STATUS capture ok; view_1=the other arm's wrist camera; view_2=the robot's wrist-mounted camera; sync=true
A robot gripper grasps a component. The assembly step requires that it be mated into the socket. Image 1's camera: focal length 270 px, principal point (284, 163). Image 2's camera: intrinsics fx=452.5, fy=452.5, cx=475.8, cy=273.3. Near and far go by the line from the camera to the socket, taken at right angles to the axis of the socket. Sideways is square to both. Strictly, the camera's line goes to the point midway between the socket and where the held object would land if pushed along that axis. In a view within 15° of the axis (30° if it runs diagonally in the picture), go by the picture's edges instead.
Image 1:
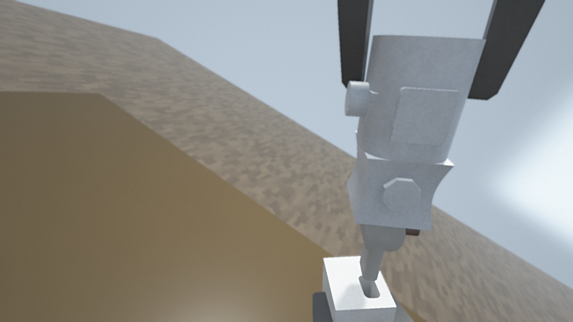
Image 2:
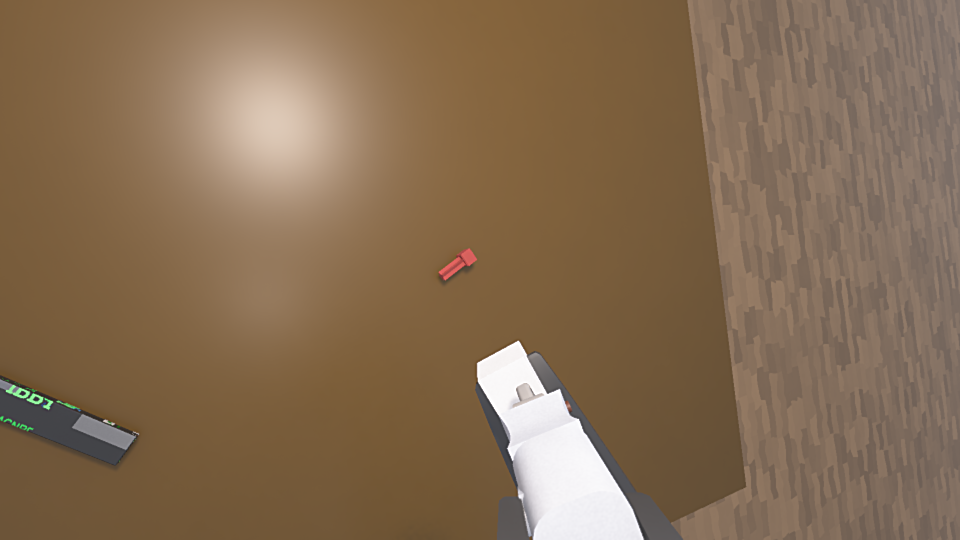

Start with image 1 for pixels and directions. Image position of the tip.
(367, 270)

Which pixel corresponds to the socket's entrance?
(368, 286)

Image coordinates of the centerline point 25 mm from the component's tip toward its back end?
(381, 214)

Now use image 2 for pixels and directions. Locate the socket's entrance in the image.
(526, 394)

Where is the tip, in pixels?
(525, 395)

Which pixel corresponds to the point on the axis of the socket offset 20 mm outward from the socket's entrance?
(533, 420)

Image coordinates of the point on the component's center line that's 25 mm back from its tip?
(538, 426)

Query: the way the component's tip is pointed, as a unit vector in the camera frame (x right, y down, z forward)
[-0.08, -0.16, 0.98]

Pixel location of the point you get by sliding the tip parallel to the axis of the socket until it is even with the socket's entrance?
(523, 389)

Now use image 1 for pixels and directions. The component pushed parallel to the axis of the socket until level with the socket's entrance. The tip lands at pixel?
(366, 280)

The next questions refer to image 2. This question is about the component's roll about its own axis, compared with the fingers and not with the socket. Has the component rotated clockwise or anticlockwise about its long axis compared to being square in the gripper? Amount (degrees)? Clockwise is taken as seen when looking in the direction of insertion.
21° anticlockwise

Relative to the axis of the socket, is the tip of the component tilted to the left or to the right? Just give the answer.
left

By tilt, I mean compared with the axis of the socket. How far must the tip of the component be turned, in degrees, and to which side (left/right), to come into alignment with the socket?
4 degrees, right

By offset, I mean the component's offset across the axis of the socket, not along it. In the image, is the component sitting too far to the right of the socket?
No

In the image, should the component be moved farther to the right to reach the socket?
Yes

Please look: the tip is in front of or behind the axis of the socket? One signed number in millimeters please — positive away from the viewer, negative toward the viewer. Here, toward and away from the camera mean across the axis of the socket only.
-3

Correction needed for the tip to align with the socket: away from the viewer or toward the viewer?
away

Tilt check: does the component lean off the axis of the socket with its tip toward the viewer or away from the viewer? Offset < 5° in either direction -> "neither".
neither

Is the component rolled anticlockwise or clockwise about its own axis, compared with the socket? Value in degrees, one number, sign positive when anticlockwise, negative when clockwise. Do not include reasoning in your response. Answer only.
-8

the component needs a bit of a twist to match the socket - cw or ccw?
ccw

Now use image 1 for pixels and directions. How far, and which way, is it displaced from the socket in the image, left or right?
1 mm left
